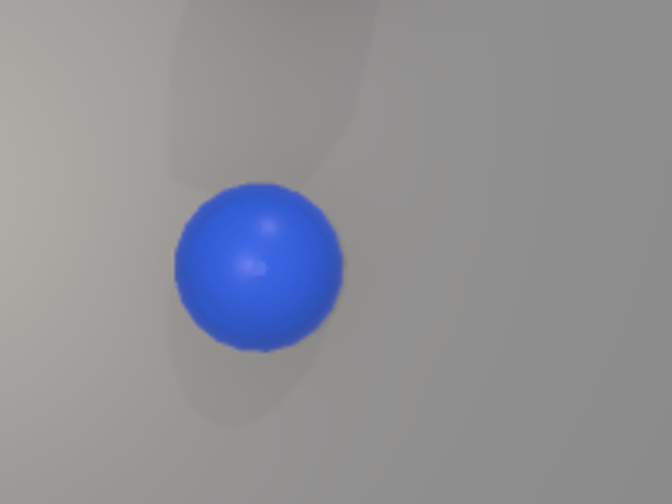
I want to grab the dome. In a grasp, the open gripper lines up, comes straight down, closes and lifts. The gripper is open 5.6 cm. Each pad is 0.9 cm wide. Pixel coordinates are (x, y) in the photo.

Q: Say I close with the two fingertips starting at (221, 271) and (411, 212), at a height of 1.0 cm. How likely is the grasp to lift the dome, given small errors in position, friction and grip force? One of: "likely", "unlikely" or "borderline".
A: unlikely
